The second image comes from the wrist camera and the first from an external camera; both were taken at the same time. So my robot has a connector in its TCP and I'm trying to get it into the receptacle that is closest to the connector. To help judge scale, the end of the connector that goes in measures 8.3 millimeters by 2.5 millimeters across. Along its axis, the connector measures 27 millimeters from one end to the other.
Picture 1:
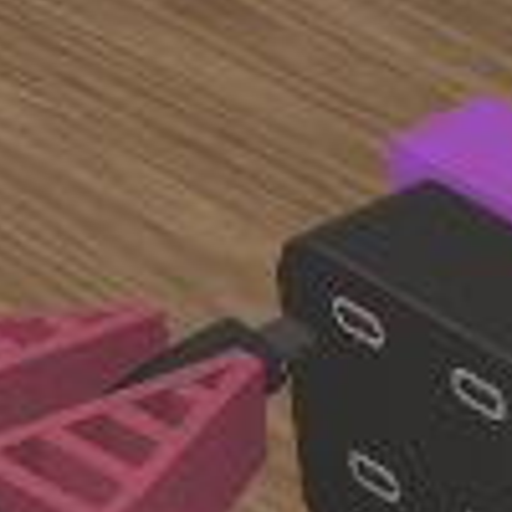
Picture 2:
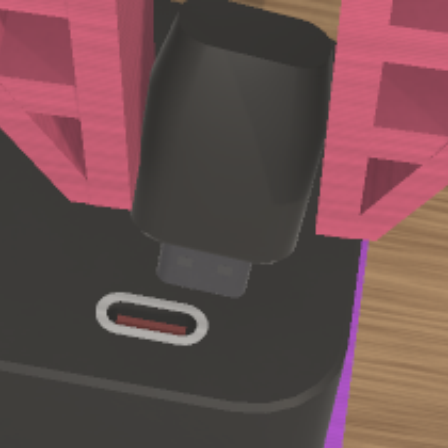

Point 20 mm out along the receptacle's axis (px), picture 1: x=238, y=378
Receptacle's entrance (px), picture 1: x=358, y=322
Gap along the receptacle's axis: 6.5 mm
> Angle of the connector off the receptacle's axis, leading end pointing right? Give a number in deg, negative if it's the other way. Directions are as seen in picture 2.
-5
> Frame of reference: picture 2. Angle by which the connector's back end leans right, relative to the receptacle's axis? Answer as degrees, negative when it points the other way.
5
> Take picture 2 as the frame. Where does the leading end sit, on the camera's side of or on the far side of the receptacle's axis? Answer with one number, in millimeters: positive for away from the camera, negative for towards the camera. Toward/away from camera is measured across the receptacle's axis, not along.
-0.4
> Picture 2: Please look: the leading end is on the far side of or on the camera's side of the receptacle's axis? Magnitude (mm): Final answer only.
0.4 mm to the camera's side
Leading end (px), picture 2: x=200, y=282
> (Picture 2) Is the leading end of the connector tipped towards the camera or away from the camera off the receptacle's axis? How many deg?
6 deg towards
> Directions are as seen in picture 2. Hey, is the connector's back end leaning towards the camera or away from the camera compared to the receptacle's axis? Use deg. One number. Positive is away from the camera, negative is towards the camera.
6
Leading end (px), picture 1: x=300, y=328
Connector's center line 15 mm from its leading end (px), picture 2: x=228, y=155
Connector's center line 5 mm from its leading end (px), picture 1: x=269, y=344
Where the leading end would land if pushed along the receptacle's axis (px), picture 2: x=196, y=326
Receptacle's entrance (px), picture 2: x=151, y=318
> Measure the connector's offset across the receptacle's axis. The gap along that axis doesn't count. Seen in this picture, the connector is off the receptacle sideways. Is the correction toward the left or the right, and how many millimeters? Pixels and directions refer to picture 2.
Toward the left, 4.3 mm
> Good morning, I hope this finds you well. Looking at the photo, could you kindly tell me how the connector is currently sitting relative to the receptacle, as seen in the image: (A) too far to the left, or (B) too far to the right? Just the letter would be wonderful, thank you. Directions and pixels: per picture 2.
B
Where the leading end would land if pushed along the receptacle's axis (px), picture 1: x=339, y=310
